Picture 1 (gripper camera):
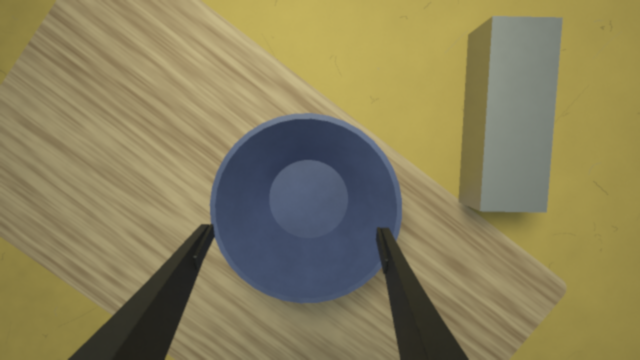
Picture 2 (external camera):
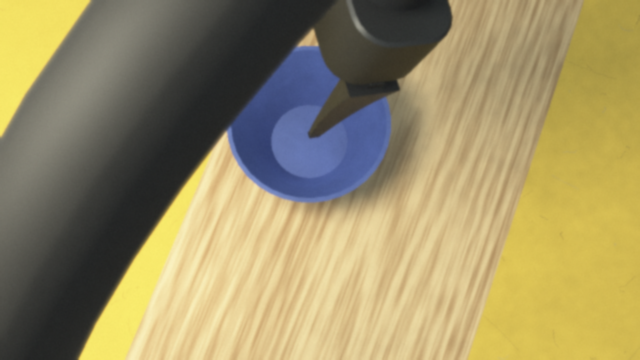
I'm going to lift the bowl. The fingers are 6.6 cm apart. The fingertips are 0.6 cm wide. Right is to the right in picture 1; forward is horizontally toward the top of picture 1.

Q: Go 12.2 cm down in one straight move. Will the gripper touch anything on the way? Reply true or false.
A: true
